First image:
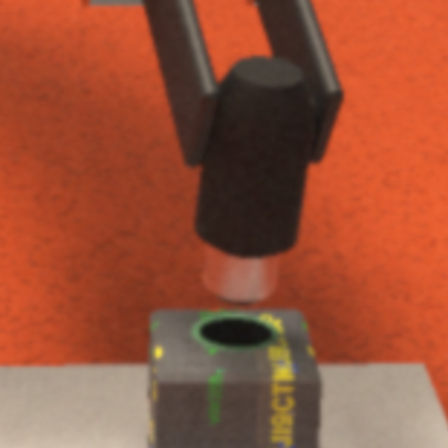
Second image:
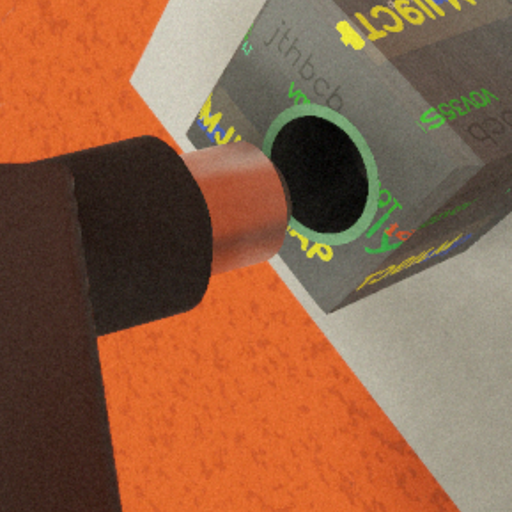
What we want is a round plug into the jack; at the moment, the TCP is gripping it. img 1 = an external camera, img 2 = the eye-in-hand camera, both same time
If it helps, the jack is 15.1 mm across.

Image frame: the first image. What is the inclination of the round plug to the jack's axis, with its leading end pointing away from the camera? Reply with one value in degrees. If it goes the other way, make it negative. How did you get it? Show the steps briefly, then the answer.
Leading end at x=237, y=291
30 mm back along its center line: x=255, y=158
If it were straight, that would be at x=243, y=149
The difference has a component of 6.9 px toward the camera
At about 1.65 px/mm, that's 6.9 / 1.65 = 4.2 mm
Its rear end leans asin(4.2 / 30) = 8° that way, so its leading end points away from the camera
So: 8
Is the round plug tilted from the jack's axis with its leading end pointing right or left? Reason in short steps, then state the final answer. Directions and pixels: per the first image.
Leading end at x=237, y=291
30 mm back along its center line: x=255, y=158
If it were straight, that would be at x=243, y=149
The difference has a component of 13.0 px right
At about 5.01 px/mm, that's 13.0 / 5.01 = 2.6 mm
Its rear end leans asin(2.6 / 30) = 5° that way, so its leading end points left
So: Left
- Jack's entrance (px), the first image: x=235, y=332
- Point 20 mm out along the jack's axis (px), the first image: x=239, y=238
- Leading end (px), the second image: x=263, y=197
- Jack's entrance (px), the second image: x=316, y=175
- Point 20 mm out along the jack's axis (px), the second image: x=189, y=225
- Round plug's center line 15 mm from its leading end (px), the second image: x=152, y=226
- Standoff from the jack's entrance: 8.8 mm
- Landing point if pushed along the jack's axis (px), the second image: x=317, y=176
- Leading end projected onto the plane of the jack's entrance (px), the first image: x=236, y=332
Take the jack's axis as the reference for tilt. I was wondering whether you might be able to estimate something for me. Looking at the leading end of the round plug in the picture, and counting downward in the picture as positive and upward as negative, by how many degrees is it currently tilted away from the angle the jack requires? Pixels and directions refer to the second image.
+6°
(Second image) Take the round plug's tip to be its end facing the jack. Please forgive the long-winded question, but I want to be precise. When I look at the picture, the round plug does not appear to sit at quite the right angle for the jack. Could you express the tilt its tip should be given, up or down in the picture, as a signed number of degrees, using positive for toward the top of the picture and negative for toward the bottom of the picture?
+6°
